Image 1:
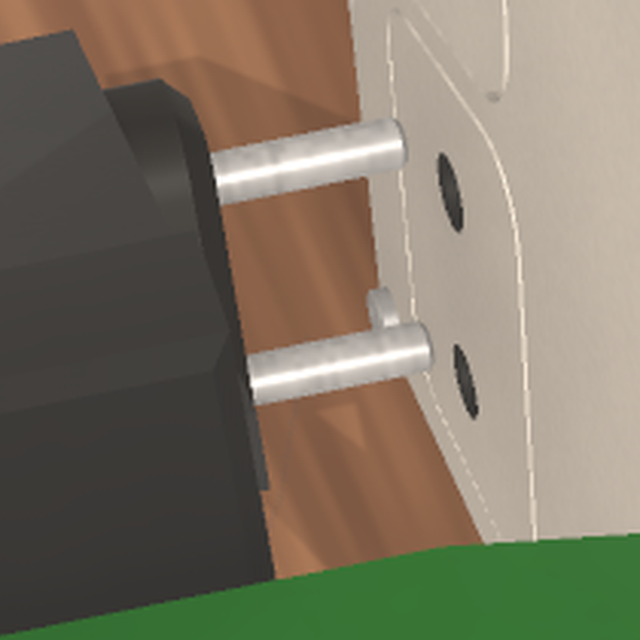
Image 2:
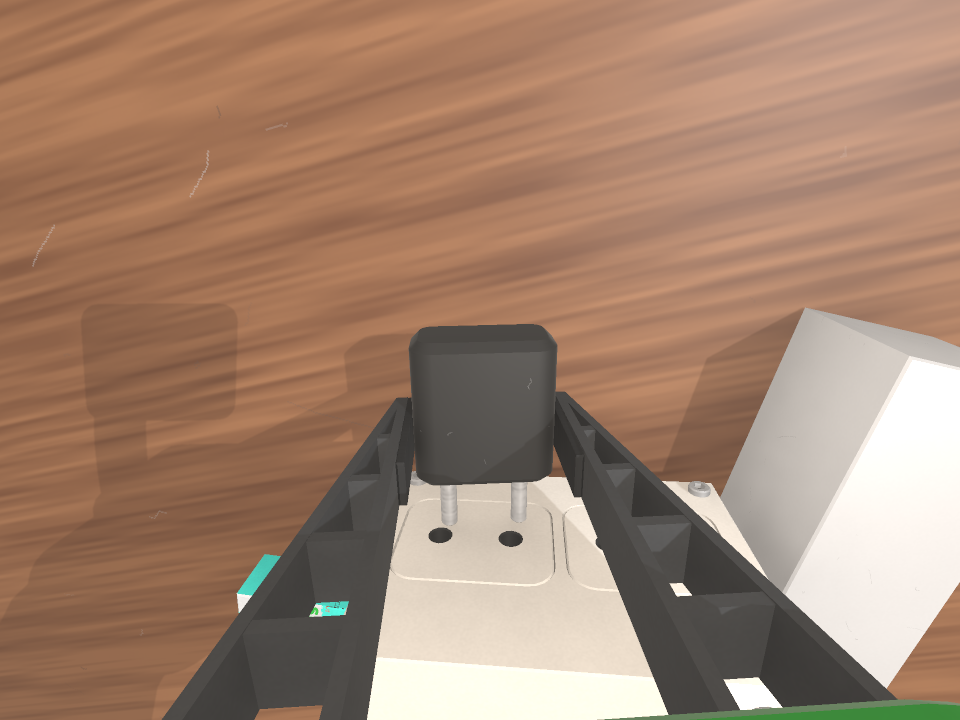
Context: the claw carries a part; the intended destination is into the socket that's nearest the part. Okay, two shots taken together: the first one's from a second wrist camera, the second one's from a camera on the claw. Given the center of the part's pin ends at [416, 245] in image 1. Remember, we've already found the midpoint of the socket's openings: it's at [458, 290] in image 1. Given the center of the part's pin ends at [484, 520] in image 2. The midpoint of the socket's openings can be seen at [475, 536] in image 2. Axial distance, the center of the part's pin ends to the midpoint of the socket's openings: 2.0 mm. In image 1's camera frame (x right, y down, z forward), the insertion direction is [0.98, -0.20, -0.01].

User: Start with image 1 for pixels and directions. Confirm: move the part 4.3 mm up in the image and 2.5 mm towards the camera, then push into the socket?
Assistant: No. That move goes the wrong way. Roll the part 8 deg clockwise, as seen from its back end. Shift the part 4.3 mm down in the image and 2.5 mm towards the camera. Then slide it straight in.
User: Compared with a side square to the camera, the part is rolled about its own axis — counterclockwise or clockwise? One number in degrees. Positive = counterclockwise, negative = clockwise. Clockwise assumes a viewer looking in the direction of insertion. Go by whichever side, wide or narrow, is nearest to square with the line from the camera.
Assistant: -26
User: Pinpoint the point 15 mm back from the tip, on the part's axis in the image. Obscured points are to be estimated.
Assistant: [240, 280]
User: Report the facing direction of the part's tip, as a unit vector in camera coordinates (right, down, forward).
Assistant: [0.98, -0.20, -0.01]
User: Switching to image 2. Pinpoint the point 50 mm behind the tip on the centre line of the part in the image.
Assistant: [482, 347]
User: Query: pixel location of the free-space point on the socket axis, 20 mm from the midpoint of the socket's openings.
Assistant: [474, 472]
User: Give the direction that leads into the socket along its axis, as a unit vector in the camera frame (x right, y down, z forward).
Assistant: [0.01, 0.94, 0.33]
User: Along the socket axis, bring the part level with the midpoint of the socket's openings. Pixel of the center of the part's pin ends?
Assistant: [484, 526]
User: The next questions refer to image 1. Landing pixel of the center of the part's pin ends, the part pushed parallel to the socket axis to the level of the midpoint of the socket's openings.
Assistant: [439, 240]
